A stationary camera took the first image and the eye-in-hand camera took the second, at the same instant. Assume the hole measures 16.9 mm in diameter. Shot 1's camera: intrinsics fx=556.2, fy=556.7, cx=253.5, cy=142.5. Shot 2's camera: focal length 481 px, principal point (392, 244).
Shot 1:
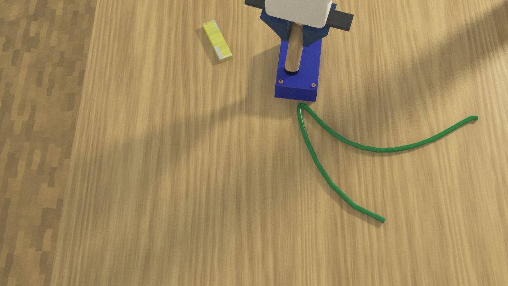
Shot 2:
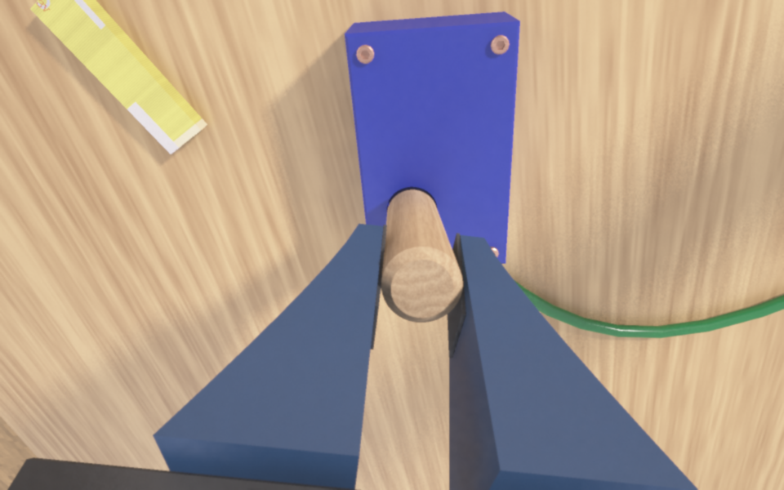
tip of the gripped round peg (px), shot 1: (291, 68)
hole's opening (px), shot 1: (291, 69)
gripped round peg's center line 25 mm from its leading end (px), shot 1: (294, 51)
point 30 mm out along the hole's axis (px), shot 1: (293, 54)
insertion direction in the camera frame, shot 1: [-0.01, 0.44, 0.90]
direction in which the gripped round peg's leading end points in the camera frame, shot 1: [-0.08, 0.64, 0.76]
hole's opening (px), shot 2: (411, 209)
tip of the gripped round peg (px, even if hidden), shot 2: (412, 213)
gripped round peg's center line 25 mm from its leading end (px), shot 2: (414, 233)
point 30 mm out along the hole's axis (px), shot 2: (412, 258)
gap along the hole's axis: 2.7 mm
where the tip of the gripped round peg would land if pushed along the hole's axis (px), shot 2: (412, 209)
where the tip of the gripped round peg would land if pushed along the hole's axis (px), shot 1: (291, 69)
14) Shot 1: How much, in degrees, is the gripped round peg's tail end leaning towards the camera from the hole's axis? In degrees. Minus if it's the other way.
-14.5
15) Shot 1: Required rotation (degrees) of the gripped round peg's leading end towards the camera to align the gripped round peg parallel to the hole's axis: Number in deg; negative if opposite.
-14.5
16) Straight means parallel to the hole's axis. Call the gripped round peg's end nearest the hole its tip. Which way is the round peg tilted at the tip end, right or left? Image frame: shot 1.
Left
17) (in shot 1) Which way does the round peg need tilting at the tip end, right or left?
Right
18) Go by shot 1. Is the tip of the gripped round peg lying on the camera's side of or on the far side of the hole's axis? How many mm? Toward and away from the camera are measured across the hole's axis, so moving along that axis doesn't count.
0.1 mm to the far side
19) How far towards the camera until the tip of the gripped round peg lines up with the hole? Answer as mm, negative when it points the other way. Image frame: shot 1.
0.1
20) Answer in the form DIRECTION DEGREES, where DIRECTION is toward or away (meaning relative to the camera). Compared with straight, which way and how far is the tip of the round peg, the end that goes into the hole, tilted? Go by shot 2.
away 14.6
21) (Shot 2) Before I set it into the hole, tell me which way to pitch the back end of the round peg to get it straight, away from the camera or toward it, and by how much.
Away from the camera by 14.6°
